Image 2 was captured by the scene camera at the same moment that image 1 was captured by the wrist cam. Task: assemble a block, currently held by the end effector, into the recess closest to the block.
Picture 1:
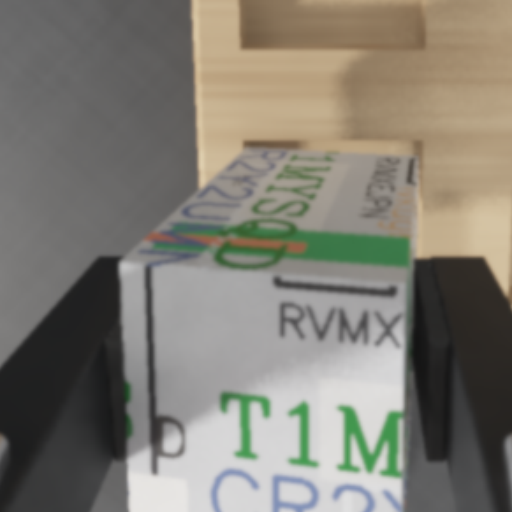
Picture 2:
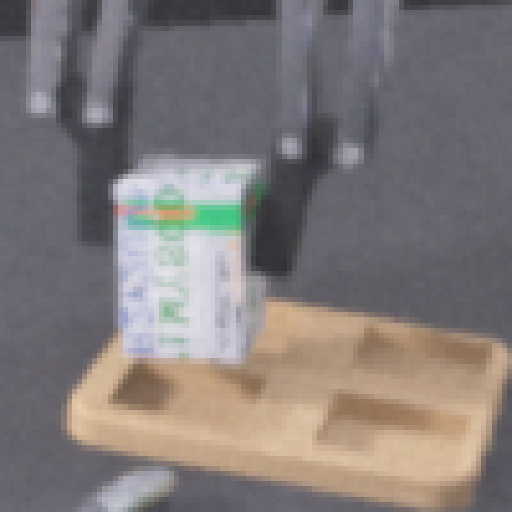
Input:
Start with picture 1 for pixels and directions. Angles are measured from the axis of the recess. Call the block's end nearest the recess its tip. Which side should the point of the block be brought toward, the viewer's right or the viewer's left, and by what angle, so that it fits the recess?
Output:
The viewer's left, 9°

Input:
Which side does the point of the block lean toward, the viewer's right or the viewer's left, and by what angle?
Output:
The viewer's right, 9°

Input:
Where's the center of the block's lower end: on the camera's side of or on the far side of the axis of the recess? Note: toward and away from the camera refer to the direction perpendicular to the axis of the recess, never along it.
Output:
Camera's side

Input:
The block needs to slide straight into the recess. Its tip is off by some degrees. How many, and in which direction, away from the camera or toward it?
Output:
3 degrees, away from the camera.

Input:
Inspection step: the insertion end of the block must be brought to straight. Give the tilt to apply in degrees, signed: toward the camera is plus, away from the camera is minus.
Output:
3°

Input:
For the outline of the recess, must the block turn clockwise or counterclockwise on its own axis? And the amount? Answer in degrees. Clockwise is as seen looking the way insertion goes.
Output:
0 deg
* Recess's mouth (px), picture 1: (333, 224)
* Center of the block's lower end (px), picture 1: (330, 235)
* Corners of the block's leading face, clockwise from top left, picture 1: (246, 147), (418, 155), (415, 323), (248, 309)
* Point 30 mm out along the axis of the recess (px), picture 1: (329, 313)
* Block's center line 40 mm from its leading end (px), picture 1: (271, 380)
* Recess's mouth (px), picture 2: (188, 391)
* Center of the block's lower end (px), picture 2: (196, 340)
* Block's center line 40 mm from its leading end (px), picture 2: (191, 190)
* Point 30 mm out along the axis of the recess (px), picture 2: (200, 284)
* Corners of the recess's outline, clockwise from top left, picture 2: (137, 354), (269, 378), (241, 429), (104, 403)
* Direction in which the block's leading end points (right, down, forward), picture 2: [0.03, 0.93, 0.38]
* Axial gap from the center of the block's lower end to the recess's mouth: 0.0126 m
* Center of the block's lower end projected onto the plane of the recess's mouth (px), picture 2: (191, 385)
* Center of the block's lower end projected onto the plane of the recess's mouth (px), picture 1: (332, 205)

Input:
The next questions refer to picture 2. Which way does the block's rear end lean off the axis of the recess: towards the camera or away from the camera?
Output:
Away
